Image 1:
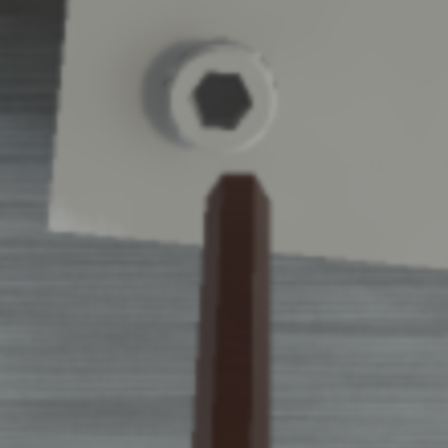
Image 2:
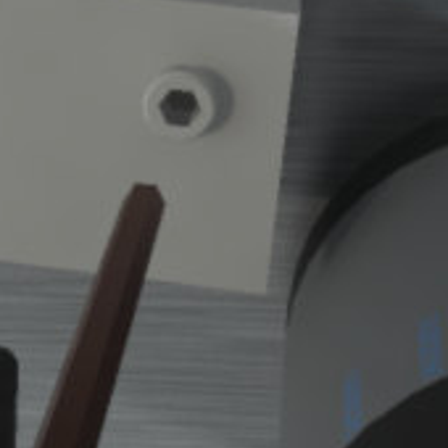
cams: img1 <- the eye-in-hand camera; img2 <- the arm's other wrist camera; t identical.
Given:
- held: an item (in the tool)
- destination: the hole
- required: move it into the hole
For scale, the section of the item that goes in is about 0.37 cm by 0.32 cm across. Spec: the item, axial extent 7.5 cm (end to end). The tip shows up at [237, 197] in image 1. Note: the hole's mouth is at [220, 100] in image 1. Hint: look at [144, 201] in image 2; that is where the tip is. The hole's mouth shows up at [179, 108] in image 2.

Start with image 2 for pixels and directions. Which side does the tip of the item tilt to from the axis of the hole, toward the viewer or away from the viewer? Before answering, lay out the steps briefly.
If it were straight, the item would be seen about 24° from end-on
It's seen about 15° from end-on
Its rear end leans 24 - 15 = 9° toward the viewer, so its tip points away from the viewer
=> Away
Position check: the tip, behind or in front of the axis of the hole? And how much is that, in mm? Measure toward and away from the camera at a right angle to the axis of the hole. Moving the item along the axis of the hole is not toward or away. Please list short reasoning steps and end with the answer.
Tip at [144, 201], hole at [179, 108]
Gap along the axis ≈ 24.9 mm
Pushed straight in, it lands at [169, 98]
Its miss has a component of 7.1 px toward the viewer
Scale that way ≈ 9.6 px/mm
Offset = 7.1 / 9.6 = 0.7 mm
=> 0.7 mm in front
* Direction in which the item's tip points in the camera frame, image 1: [0.09, -0.34, 0.93]
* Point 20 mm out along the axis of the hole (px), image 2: [161, 189]
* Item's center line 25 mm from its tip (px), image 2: [116, 290]
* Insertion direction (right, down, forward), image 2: [0.06, -0.23, 0.97]
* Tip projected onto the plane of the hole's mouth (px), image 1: [236, 115]
